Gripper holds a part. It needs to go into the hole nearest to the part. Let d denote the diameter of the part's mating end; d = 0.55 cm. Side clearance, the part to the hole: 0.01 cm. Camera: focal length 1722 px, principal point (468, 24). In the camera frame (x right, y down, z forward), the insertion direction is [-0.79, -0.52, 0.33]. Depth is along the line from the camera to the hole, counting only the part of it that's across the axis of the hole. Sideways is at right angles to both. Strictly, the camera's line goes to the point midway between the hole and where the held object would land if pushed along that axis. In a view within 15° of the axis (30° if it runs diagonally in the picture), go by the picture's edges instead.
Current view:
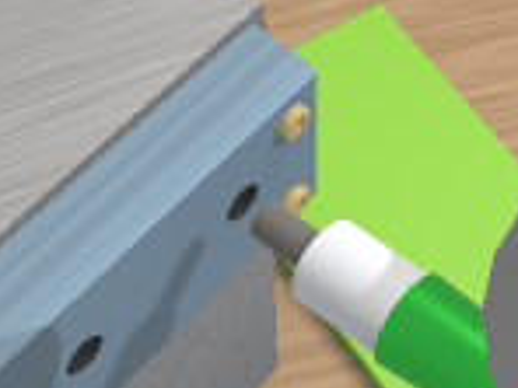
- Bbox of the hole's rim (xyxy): [228, 184, 257, 221]
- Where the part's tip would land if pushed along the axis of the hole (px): (223, 189)
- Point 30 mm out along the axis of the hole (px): (418, 333)
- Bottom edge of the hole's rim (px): (229, 220)
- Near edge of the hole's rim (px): (236, 198)
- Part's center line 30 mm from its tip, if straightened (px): (449, 356)
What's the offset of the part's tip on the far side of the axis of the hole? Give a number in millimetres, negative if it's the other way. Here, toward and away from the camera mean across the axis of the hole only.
-8.2
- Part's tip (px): (264, 219)
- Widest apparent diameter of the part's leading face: 44 px
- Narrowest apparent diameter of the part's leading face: 19 px
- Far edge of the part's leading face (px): (271, 224)
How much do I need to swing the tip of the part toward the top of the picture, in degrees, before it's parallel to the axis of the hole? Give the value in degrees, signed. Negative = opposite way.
+2
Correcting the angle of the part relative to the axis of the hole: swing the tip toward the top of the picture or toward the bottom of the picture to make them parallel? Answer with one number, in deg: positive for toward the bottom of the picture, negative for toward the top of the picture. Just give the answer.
-2
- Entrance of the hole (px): (243, 202)
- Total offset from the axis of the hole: 8.2 mm
